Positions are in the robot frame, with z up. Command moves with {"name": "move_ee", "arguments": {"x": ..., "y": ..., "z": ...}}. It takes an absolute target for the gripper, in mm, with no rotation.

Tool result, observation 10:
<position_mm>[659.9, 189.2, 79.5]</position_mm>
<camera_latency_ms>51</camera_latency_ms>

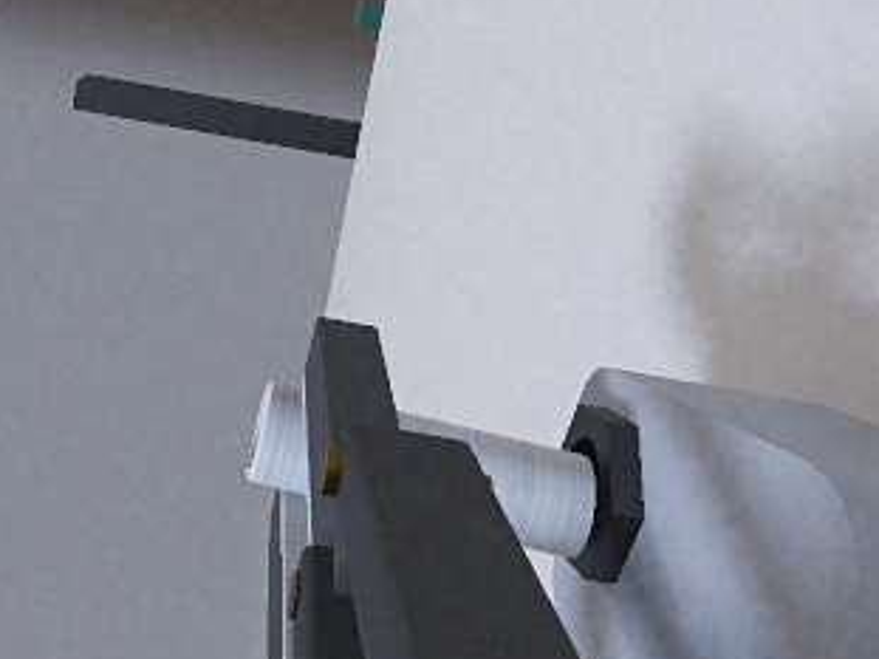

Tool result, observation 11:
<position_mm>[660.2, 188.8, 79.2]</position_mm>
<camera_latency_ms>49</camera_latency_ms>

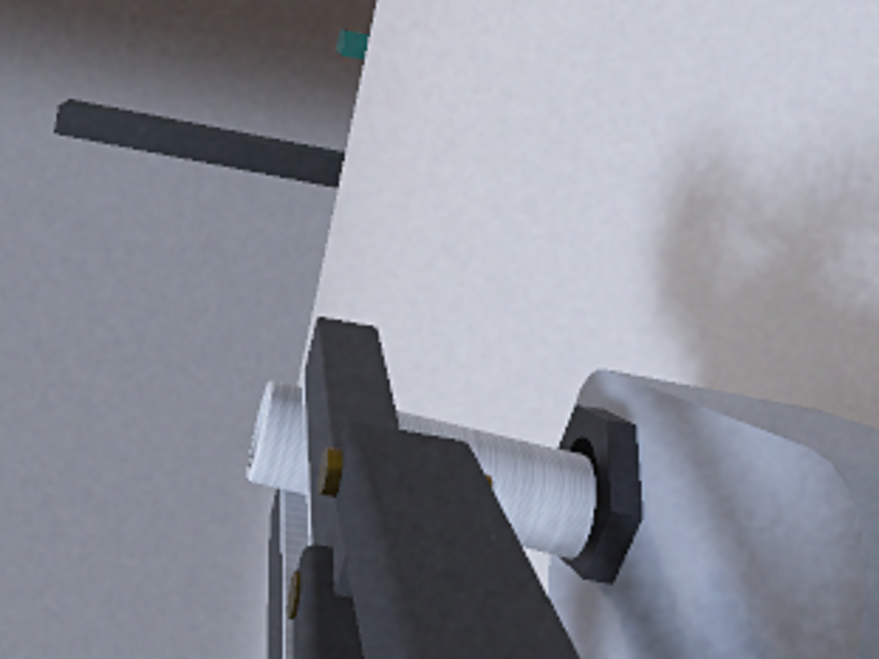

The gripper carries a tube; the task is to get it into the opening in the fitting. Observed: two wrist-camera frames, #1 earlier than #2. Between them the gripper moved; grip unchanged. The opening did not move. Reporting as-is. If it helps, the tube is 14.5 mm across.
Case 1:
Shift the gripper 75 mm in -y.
{"name": "move_ee", "arguments": {"x": 660.2, "y": 113.8, "z": 79.2}}

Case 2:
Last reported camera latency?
49 ms

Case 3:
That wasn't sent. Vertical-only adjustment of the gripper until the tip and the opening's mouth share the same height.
{"name": "move_ee", "arguments": {"x": 660.2, "y": 188.8, "z": 77.5}}

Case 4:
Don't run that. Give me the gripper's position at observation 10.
[659.9, 189.2, 79.5]

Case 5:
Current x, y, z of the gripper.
[660.2, 188.8, 79.2]
